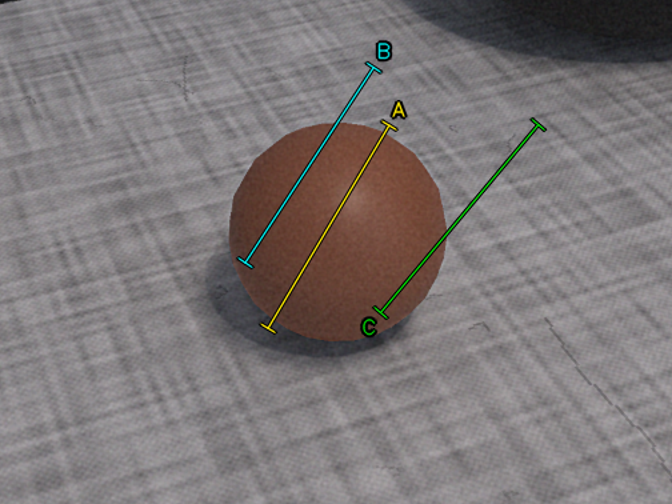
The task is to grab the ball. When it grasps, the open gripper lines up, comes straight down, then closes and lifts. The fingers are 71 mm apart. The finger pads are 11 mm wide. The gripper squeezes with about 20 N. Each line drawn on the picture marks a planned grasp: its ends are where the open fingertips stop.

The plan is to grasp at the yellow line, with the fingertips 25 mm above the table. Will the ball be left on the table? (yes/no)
no
